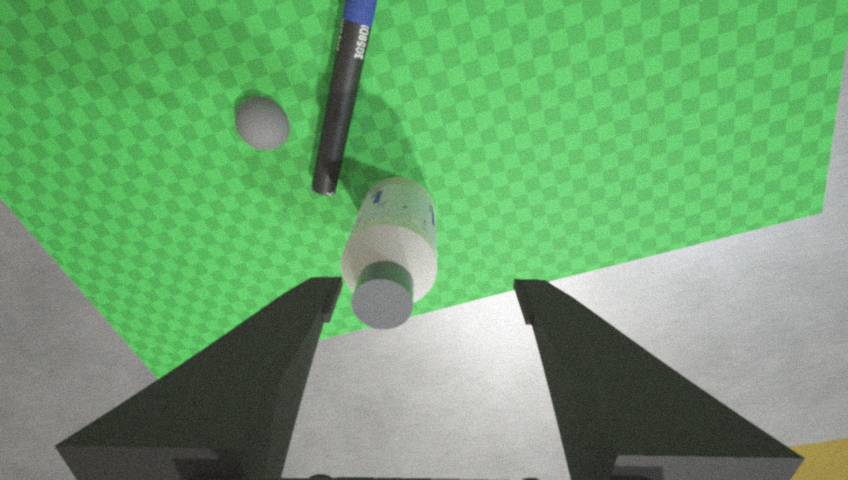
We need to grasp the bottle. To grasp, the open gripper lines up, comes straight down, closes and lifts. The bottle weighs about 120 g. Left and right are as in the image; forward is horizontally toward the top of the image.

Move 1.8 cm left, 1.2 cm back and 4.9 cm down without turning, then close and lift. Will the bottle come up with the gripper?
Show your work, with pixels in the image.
Open fingertips: [327, 245] and [453, 246]
Their height above the table: 8.3 cm
Way in: clear.
The fingers overlap it by 0.4 cm from their tips.
They meet a corner or a slope.
That's too steep for friction to hold.
Answer: No.
